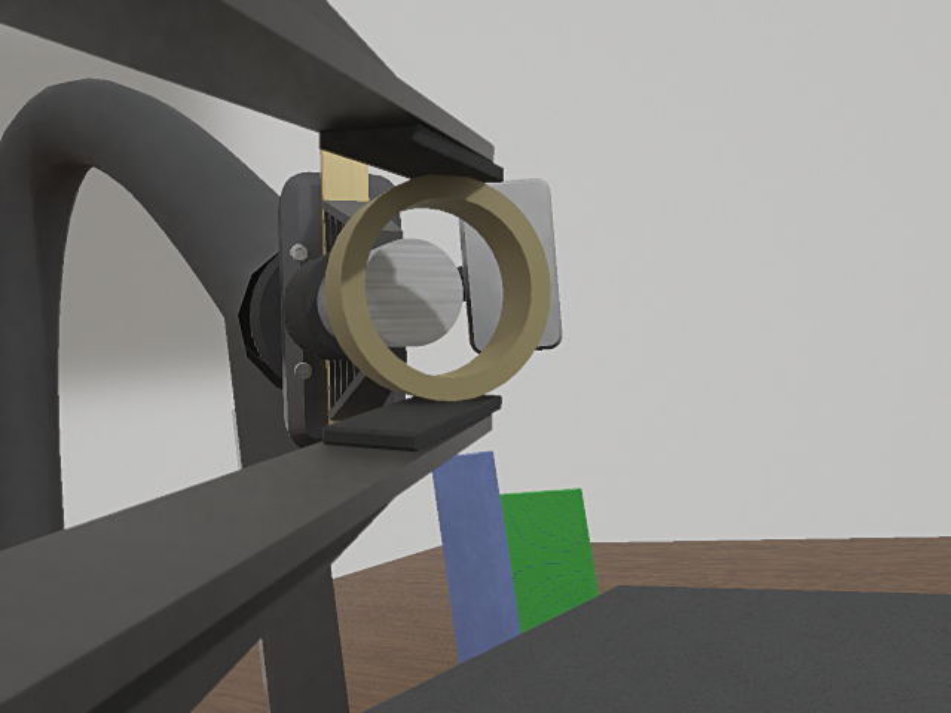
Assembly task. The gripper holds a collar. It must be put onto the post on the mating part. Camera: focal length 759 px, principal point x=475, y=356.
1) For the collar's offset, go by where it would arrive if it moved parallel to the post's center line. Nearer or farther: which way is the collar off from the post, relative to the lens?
Nearer

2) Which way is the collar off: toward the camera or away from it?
Toward the camera, 3 mm.

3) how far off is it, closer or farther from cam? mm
closer, 3 mm
